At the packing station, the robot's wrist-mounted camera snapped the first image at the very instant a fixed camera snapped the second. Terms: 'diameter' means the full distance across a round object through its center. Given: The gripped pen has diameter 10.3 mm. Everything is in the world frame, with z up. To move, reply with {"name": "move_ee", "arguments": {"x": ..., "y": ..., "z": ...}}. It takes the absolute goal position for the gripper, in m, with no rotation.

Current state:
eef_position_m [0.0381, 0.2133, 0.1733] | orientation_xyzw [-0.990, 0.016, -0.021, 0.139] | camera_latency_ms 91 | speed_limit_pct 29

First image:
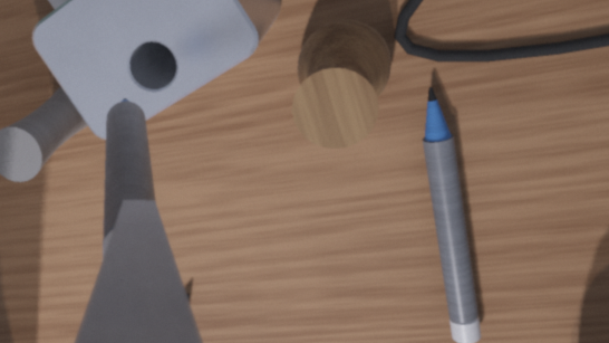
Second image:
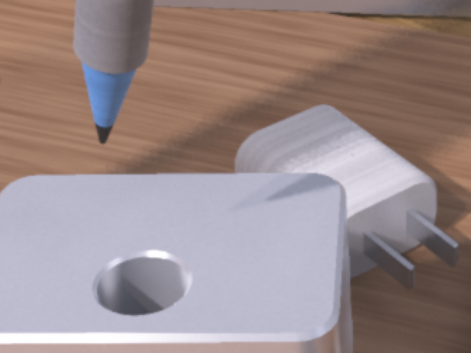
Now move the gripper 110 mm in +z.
{"name": "move_ee", "arguments": {"x": 0.0381, "y": 0.2133, "z": 0.2833}}
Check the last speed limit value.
29%
